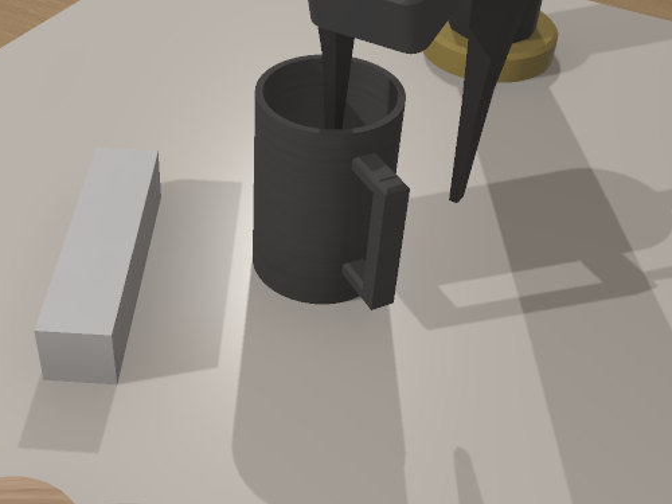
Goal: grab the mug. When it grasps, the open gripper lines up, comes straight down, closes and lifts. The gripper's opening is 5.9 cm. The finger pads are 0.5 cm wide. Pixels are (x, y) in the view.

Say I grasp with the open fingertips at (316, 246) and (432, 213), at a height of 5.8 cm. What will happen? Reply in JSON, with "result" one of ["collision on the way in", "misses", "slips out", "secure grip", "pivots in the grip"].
{"result": "secure grip"}
